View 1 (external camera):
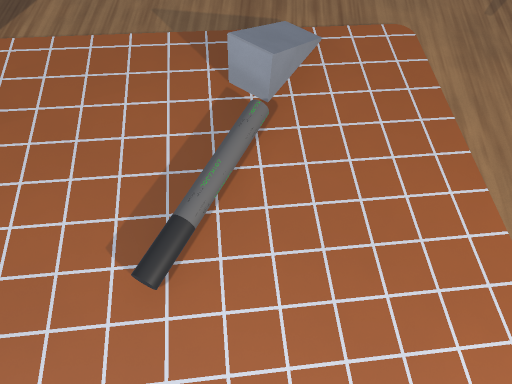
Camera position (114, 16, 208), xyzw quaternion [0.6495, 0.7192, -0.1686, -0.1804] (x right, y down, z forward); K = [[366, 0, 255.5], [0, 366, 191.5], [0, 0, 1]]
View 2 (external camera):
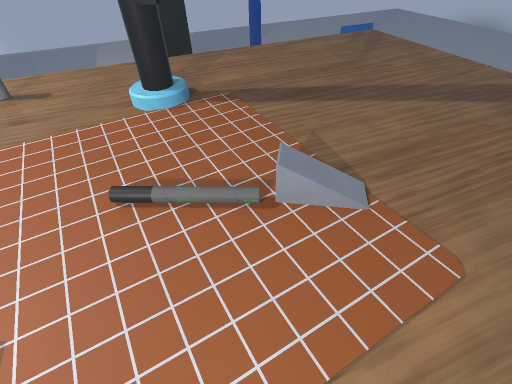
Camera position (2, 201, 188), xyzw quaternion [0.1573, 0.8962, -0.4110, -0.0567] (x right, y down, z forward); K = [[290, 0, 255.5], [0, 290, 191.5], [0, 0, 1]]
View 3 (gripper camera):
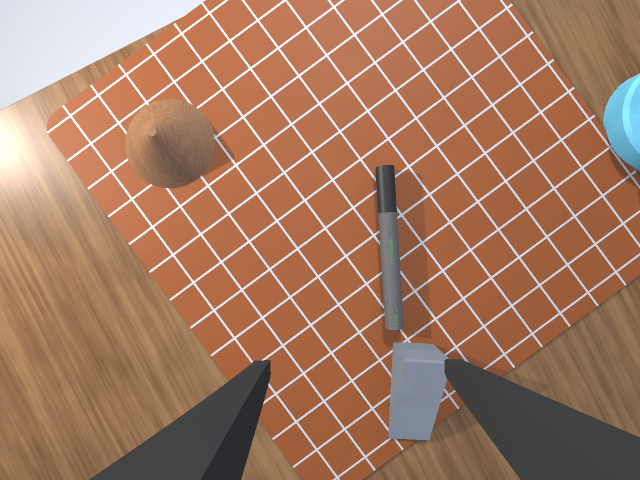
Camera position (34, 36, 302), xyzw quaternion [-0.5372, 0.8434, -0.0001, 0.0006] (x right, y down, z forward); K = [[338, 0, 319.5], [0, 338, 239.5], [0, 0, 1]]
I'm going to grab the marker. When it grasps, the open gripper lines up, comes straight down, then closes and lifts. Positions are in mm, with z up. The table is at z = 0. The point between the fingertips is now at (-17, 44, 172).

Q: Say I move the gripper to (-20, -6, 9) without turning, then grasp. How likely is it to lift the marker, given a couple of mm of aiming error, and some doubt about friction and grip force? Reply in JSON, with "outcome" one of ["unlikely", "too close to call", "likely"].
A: {"outcome": "too close to call"}

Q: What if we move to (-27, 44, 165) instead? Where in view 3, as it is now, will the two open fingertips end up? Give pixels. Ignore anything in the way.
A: (283, 383) and (448, 382)

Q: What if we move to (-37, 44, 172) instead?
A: (292, 414) and (466, 413)

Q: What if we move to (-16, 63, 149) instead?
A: (238, 366) and (386, 365)

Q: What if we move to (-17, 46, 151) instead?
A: (272, 352) and (421, 351)
